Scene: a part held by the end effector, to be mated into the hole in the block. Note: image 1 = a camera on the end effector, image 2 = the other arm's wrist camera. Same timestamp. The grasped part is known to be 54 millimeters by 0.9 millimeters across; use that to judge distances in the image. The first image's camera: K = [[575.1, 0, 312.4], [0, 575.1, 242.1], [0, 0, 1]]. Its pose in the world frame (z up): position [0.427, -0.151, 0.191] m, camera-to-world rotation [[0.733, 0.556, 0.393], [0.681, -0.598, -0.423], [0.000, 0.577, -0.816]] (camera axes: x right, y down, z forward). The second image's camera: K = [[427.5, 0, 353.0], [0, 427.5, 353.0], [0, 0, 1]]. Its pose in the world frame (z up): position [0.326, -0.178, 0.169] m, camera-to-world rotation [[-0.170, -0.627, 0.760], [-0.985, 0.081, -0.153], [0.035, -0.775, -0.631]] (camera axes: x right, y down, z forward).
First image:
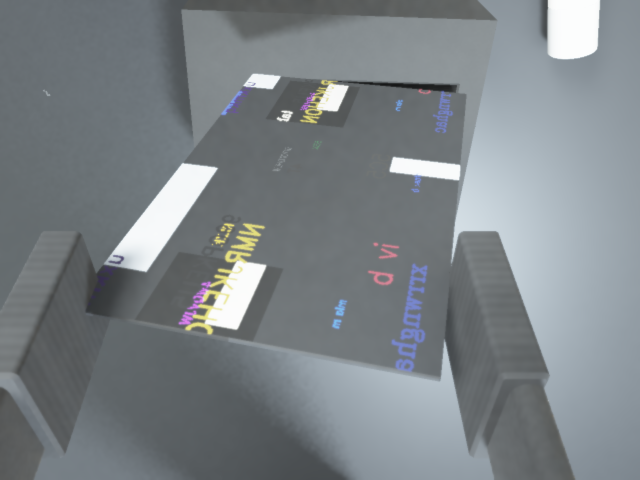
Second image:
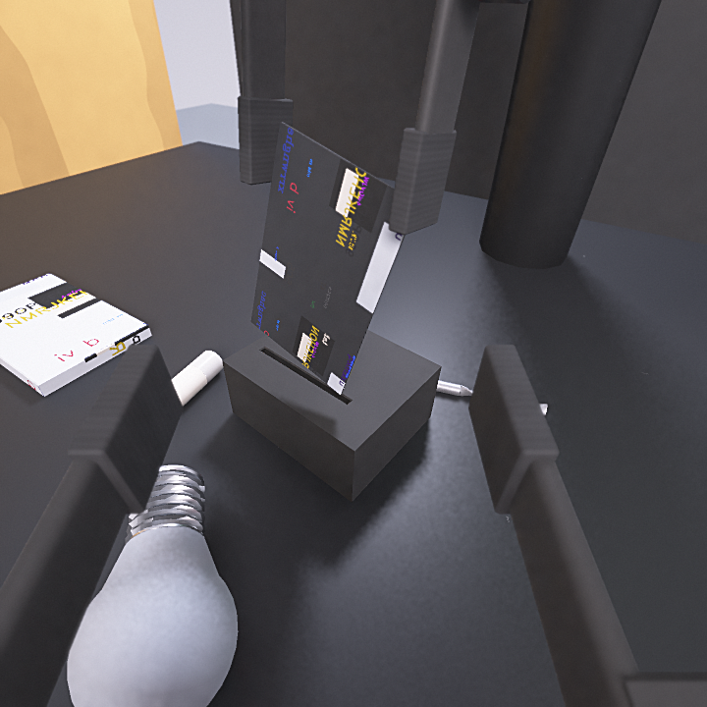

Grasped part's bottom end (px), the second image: [294, 356]
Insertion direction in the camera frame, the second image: [-0.03, 0.77, 0.63]
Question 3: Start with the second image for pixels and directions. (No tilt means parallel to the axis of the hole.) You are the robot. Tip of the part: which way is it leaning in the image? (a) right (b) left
b
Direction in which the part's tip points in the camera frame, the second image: [-0.27, 0.69, 0.67]
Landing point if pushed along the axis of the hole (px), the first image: [352, 65]
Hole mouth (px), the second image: [303, 373]
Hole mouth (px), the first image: [356, 87]
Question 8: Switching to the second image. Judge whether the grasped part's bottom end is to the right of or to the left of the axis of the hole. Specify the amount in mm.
3.4 mm left
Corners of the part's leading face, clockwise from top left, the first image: [258, 73], [460, 93], [460, 96], [258, 77]
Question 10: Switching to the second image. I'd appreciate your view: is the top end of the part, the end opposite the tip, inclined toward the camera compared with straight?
Yes
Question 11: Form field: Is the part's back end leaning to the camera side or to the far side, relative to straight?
The back end leans 7° to the camera side.
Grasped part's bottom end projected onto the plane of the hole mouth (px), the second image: [296, 381]
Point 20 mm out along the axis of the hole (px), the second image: [301, 339]
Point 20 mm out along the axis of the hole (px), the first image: [361, 116]
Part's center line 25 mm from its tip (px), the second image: [305, 313]
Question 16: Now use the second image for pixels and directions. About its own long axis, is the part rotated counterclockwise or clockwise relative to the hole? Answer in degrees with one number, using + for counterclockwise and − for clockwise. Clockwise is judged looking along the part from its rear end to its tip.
2
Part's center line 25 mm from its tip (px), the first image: [335, 132]
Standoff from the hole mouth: 14.5 mm
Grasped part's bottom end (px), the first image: [356, 84]
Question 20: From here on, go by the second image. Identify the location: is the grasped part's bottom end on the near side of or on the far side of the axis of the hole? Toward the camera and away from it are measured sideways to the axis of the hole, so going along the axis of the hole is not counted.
Near side
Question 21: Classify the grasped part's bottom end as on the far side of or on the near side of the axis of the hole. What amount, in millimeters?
5.0 mm to the near side
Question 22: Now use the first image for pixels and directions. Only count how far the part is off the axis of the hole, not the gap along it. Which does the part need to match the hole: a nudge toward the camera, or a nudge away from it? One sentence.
It needs a nudge away from the camera.
